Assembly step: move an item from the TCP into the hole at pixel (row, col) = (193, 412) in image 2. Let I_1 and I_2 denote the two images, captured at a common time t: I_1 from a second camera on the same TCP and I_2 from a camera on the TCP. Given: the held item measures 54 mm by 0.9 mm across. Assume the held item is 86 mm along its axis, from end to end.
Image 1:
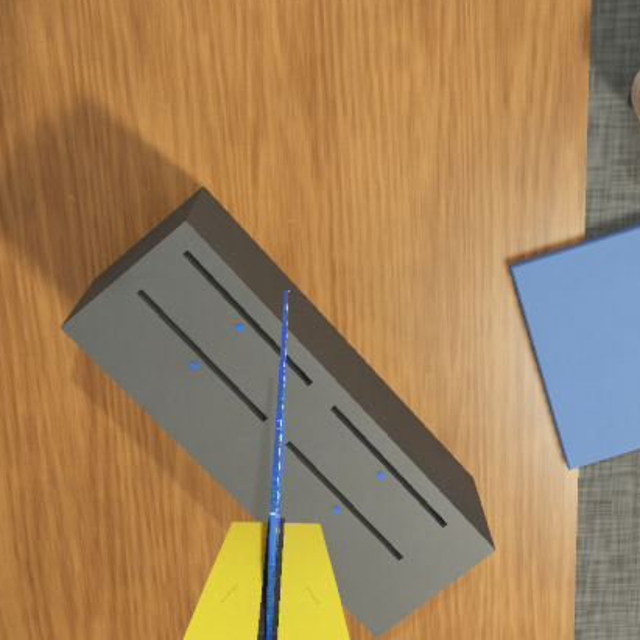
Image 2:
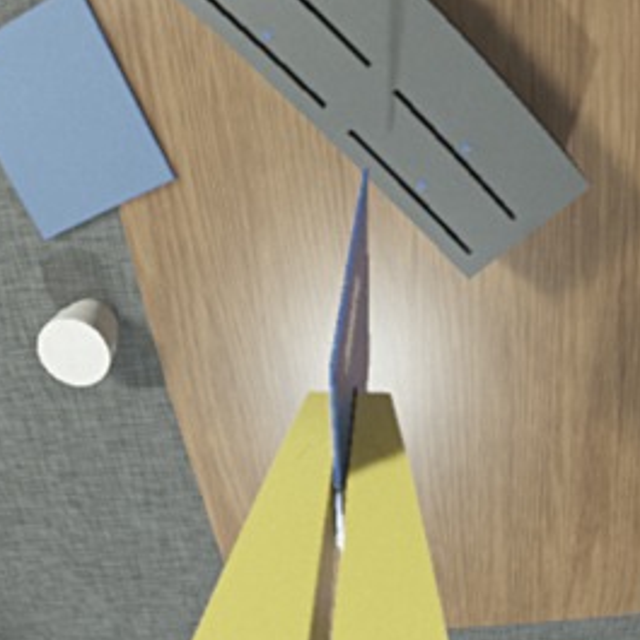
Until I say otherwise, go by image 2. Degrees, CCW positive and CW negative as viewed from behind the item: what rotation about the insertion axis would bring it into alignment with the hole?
43°
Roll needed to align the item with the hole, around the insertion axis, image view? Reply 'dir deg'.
ccw 43
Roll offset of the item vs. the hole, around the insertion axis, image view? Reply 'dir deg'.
cw 43
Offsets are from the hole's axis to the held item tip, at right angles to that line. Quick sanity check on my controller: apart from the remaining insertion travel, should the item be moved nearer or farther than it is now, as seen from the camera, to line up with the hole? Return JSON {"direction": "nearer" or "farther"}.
{"direction": "nearer"}
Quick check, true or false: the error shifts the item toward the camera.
False
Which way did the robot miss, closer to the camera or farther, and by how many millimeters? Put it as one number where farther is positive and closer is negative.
+2.4 mm
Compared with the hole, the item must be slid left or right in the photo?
Right
